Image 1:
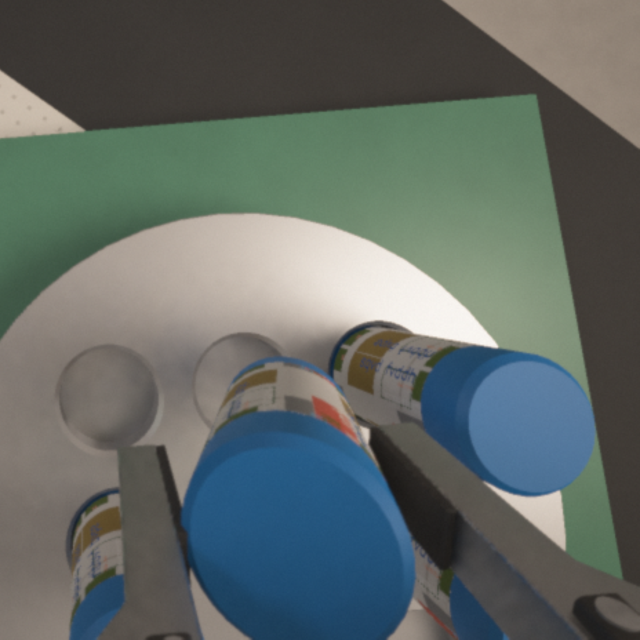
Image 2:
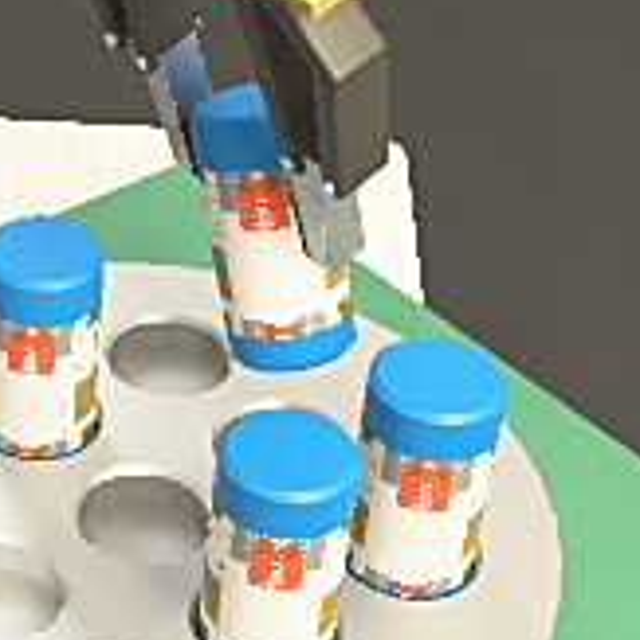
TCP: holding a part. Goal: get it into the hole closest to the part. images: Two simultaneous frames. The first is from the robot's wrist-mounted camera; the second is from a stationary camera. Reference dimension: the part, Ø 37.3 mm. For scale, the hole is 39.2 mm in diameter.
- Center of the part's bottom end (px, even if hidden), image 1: (285, 415)
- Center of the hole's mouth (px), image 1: (246, 387)
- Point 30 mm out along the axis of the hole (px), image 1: (275, 408)
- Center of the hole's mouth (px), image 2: (281, 445)
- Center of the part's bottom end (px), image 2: (294, 349)
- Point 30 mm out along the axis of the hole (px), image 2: (291, 371)
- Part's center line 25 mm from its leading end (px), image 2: (281, 272)
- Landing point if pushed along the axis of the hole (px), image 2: (281, 445)
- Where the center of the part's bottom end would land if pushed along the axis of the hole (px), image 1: (246, 387)

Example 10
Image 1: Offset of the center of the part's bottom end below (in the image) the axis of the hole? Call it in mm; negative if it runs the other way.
0.0

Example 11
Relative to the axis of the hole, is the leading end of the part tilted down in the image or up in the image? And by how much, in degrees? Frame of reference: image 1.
Up, 1 degree

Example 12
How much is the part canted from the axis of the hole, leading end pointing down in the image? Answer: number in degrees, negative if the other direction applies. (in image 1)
-1

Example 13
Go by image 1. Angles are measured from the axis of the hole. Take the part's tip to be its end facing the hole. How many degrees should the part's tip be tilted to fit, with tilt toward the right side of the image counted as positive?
-22°

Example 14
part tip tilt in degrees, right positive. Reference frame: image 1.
22

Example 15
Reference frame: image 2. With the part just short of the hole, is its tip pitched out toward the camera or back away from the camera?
Out toward the camera
